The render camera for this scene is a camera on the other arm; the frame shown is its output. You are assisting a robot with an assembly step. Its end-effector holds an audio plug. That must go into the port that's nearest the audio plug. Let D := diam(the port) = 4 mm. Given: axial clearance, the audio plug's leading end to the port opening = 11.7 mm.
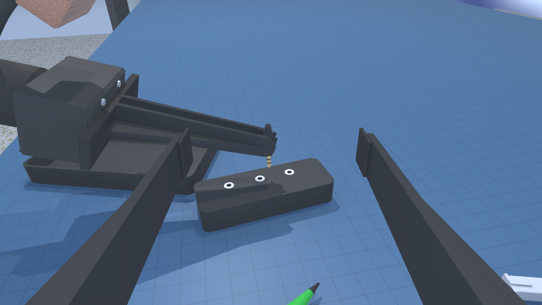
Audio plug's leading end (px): (269, 166)
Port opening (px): (259, 178)
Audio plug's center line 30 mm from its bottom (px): (268, 135)
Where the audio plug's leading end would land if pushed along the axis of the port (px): (269, 177)
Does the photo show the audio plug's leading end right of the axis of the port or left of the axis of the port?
Right
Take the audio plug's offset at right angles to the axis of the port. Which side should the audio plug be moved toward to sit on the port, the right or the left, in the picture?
left
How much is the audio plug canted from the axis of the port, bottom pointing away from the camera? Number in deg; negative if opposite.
0.0
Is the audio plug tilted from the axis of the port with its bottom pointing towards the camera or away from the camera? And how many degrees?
0.0°
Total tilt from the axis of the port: 0.0°
